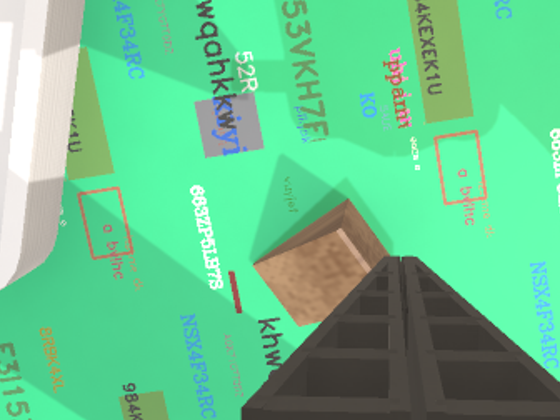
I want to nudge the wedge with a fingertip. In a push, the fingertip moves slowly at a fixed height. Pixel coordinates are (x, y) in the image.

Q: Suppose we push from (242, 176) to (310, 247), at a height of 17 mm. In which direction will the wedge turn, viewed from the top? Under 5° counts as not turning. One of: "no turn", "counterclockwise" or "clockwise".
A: no turn
